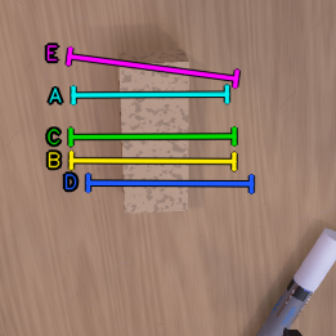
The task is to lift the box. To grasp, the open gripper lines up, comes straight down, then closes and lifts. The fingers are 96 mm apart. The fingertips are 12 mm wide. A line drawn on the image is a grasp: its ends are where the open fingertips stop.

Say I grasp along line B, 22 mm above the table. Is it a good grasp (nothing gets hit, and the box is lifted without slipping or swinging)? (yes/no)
yes
